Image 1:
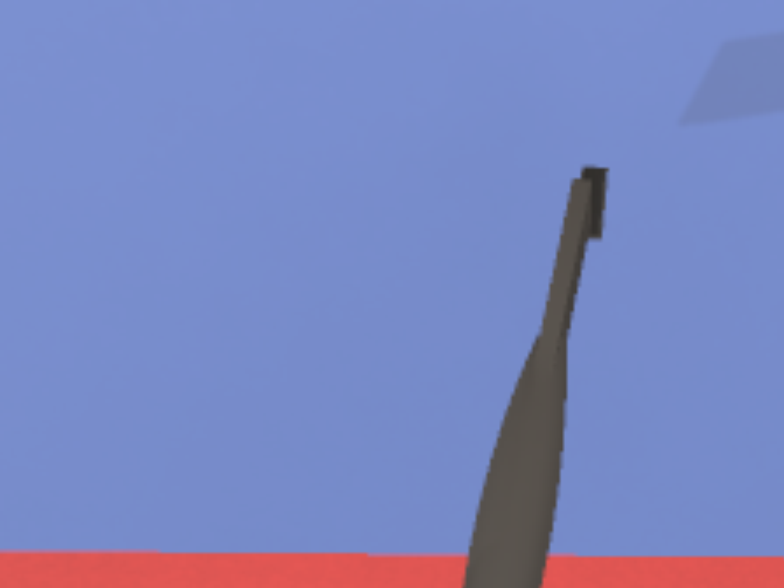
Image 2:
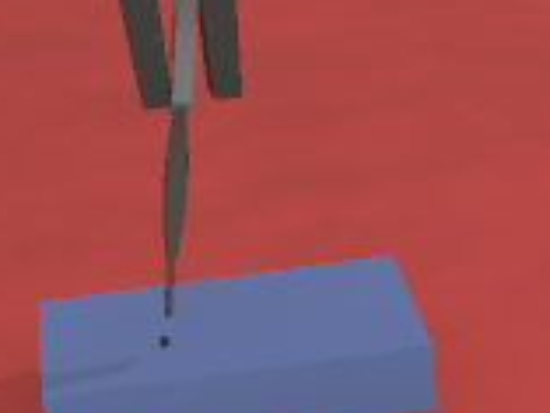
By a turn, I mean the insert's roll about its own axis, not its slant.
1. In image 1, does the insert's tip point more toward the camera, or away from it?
away
